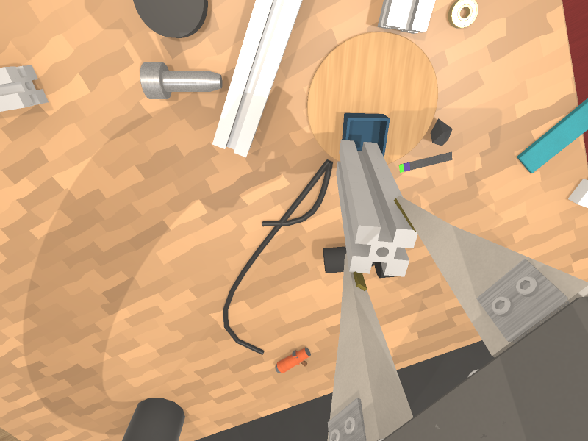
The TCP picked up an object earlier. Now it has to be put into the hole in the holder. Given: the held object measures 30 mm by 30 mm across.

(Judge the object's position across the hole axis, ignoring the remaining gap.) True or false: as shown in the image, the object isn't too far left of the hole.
False
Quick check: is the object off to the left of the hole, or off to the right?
It's off to the left.
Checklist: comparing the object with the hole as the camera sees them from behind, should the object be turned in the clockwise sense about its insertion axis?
No
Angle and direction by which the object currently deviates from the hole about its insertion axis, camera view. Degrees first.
3° clockwise
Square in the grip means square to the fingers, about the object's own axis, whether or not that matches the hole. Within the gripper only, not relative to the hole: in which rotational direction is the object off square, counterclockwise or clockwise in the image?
Counterclockwise
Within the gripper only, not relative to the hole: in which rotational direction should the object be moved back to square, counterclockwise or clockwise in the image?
Clockwise
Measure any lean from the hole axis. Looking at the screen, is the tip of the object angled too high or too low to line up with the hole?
Too high
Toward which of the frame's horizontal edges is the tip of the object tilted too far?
Toward the top edge
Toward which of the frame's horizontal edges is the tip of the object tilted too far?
Toward the top edge
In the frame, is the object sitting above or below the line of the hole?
Below
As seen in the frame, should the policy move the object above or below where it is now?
Above
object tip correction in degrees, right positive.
-3
